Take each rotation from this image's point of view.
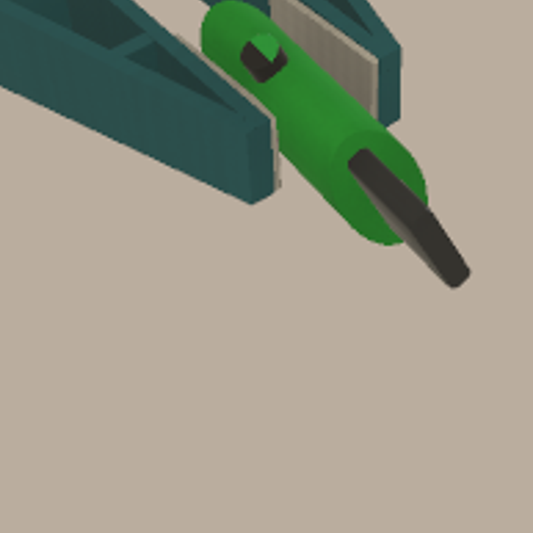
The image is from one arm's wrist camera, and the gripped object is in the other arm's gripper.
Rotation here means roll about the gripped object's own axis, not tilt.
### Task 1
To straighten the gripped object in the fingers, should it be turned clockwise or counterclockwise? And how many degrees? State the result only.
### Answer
24.6° clockwise
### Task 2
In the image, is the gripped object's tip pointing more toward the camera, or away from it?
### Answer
Toward
